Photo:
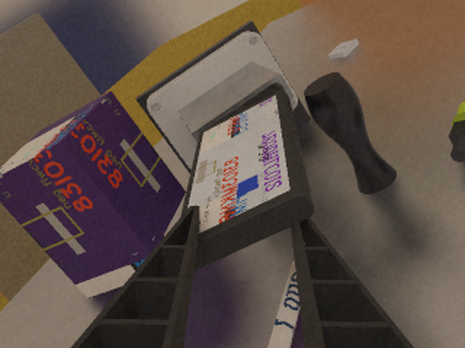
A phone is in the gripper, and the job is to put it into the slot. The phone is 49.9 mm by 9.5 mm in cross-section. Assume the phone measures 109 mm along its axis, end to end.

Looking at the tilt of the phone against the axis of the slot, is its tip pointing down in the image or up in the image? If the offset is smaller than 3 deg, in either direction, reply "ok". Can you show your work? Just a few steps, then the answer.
Tip at (243, 118)
50 mm back along its center line: (242, 159)
If it were straight, that would be at (272, 143)
The difference has a component of 15.5 px down in the image
At about 2.31 px/mm, that's 15.5 / 2.31 = 6.7 mm
Its back end leans asin(6.7 / 50) = 8° that way, so its tip points up in the image
Final answer: Up
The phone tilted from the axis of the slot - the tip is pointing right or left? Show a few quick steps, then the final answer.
Tip at (243, 118)
50 mm back along its center line: (242, 159)
If it were straight, that would be at (272, 143)
The difference has a component of 28.3 px left
At about 2.33 px/mm, that's 28.3 / 2.33 = 12.1 mm
Its back end leans asin(12.1 / 50) = 14° that way, so its tip points right
Final answer: Right
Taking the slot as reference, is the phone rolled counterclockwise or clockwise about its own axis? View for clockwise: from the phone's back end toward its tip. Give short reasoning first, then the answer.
Across its tip, its midline runs from (202, 140) to (287, 96)
Matched to the slot, that would run from (203, 141) to (286, 94)
So it's rolled about 3° clockwise
Final answer: Clockwise
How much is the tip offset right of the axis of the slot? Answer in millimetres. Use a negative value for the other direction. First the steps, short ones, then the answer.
Tip at (243, 118), slot at (243, 115)
Gap along the axis ≈ 10.2 mm
Pushed straight in, it lands at (239, 114)
Its miss has a component of 4.5 px left
Scale that way ≈ 1.87 px/mm
Offset = 4.5 / 1.87 = 2.4 mm
Final answer: -2.4
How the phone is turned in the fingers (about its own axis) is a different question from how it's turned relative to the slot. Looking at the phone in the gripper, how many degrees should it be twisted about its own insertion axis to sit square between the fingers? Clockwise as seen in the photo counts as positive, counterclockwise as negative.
29°
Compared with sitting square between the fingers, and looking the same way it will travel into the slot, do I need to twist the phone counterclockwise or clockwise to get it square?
clockwise
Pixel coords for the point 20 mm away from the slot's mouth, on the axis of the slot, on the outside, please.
(253, 123)
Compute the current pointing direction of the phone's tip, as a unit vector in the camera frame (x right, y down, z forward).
[0.00, -0.39, 0.92]
